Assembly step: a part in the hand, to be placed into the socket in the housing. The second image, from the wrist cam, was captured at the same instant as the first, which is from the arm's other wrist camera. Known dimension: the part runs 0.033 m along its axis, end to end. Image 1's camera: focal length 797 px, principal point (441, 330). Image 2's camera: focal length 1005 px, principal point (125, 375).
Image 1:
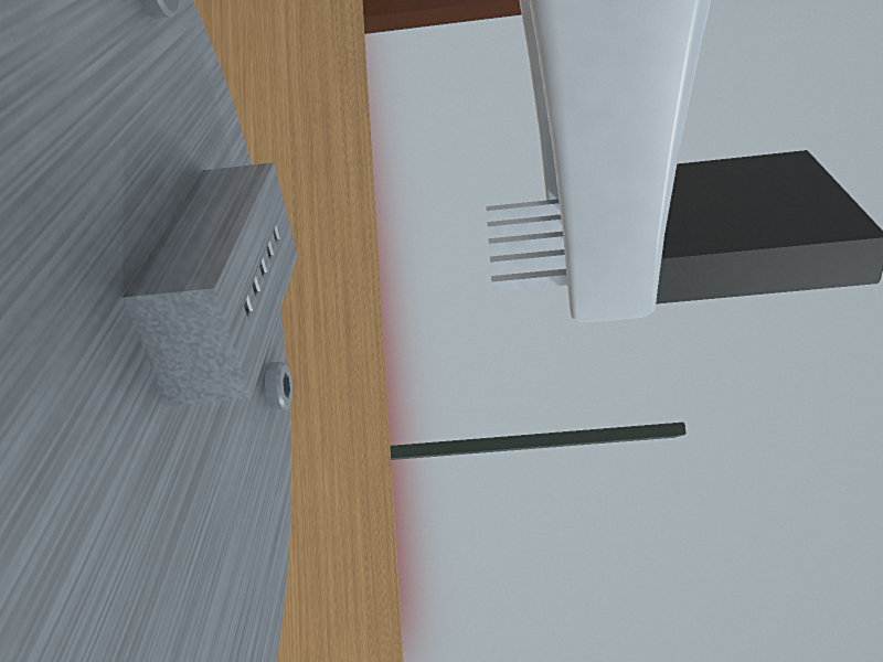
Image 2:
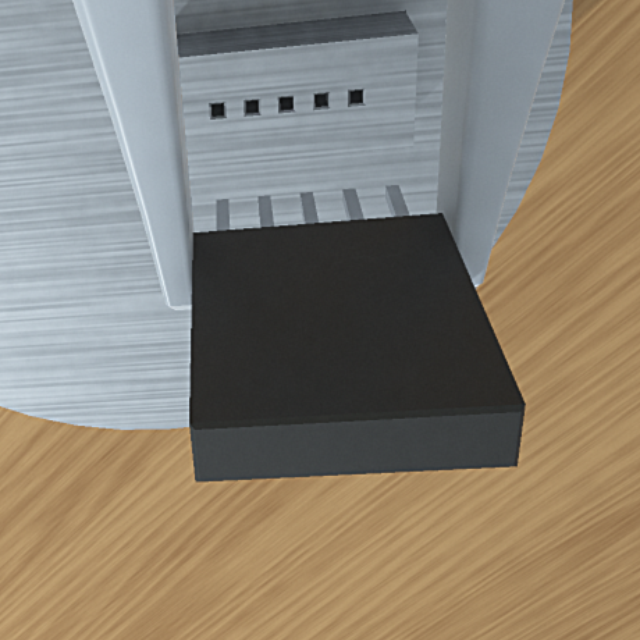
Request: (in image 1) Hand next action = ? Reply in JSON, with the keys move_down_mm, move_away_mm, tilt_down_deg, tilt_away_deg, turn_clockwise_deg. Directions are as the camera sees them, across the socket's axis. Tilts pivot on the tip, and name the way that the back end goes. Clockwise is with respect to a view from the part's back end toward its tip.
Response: {"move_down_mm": 0.1, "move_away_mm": -0.1, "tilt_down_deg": 0, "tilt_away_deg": 0, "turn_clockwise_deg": 0}
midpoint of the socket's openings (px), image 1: (263, 269)
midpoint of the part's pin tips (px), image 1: (489, 245)
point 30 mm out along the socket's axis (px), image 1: (569, 239)
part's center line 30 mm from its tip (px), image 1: (809, 214)
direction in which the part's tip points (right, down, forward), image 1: [-0.99, 0.09, 0.08]
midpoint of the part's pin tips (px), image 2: (306, 198)
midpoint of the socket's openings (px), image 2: (286, 104)
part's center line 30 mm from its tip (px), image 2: (348, 416)
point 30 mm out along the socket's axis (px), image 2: (313, 241)
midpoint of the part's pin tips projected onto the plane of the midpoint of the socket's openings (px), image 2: (288, 103)
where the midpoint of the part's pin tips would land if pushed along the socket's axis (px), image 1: (263, 268)
